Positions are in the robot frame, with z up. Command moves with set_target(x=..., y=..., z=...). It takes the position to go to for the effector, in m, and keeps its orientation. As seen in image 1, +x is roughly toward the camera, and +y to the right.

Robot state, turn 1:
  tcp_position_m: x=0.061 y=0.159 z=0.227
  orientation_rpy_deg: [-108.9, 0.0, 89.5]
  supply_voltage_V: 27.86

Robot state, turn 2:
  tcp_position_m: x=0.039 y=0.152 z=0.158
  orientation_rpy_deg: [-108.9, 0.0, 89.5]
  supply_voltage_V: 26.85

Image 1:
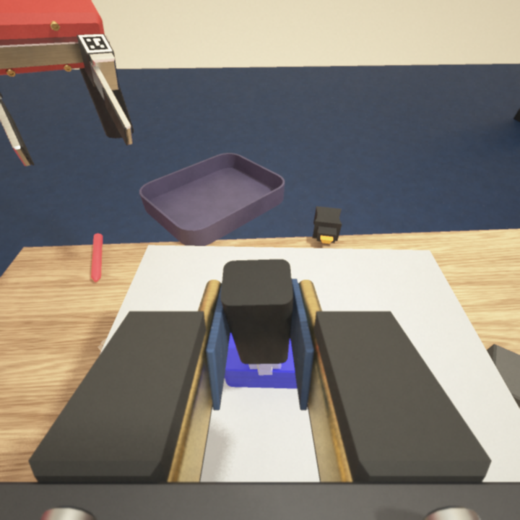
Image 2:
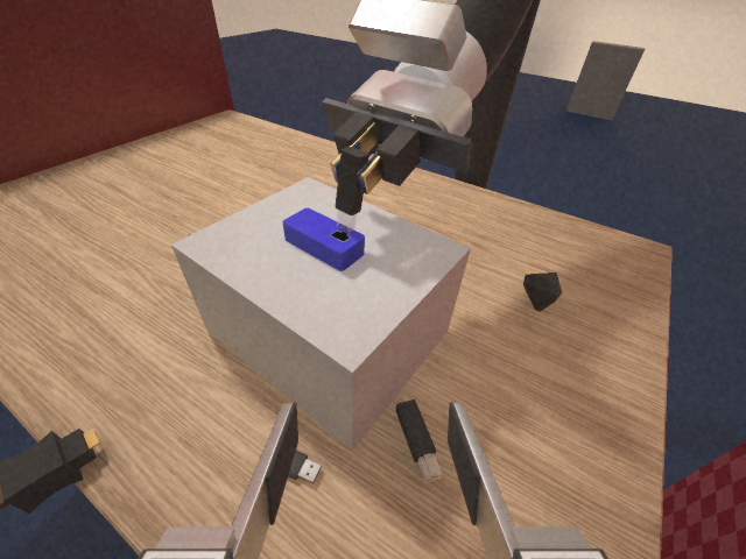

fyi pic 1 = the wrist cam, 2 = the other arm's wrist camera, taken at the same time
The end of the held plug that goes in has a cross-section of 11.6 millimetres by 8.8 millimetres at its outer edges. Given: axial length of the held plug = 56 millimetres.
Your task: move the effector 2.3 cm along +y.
set_target(x=0.039, y=0.175, z=0.158)
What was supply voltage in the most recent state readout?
26.85 V
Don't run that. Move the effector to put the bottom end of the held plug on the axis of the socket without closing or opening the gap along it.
set_target(x=0.030, y=0.149, z=0.158)
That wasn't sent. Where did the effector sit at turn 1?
x=0.061 y=0.159 z=0.227
